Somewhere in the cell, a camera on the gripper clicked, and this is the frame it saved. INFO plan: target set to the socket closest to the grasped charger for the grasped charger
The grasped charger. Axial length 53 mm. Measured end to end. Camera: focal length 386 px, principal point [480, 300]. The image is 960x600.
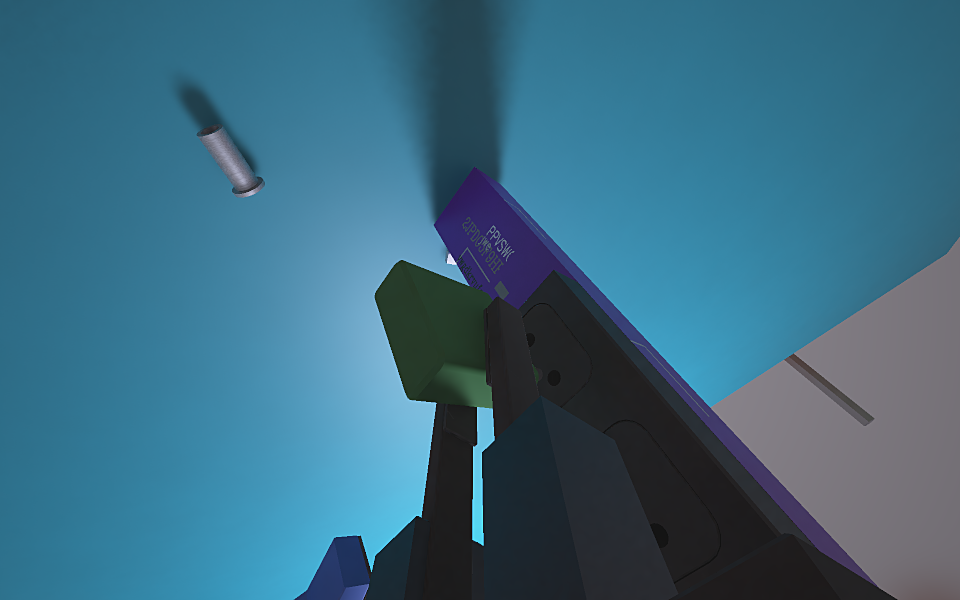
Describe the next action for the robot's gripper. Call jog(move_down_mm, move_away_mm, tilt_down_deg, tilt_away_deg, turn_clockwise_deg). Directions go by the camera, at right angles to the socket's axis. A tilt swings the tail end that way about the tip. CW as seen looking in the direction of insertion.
jog(-0.1, 0.0, 0, 0, 0)
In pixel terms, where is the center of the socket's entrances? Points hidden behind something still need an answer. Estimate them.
[541, 358]
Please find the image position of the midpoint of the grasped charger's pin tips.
[525, 354]
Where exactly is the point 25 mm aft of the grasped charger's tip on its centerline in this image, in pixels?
[476, 341]
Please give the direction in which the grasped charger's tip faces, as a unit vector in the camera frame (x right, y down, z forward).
[0.70, 0.26, 0.66]
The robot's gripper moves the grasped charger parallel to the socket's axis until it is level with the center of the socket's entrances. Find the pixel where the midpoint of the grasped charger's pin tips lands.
[540, 358]
